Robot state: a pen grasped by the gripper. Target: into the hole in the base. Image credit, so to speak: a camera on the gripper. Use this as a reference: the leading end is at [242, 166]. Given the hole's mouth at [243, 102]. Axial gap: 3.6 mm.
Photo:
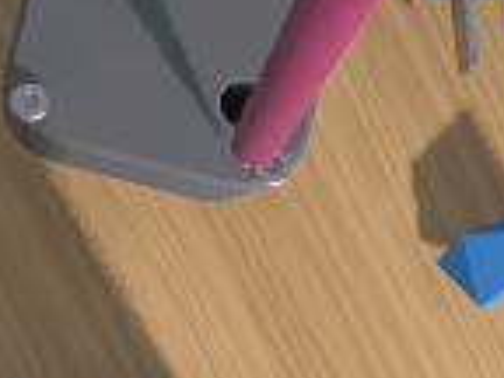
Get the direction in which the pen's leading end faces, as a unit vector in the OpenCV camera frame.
[0.00, 0.08, 1.00]
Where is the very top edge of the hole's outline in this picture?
[243, 79]
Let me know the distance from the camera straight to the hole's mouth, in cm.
22.5 cm
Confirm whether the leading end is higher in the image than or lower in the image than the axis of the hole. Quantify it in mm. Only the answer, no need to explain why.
11 mm lower
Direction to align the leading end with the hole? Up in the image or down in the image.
up
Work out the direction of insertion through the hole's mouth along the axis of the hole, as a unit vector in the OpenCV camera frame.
[-0.10, -0.02, 0.99]
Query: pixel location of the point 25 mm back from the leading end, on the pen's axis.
[261, 132]
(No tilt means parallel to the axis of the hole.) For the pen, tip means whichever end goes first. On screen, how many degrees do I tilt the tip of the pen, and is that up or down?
5.5°, up
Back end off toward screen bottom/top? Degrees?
Toward screen top, 5.5°
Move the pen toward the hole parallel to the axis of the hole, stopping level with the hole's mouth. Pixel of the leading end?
[238, 168]
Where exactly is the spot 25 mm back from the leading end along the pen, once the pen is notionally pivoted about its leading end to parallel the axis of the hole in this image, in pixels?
[278, 148]
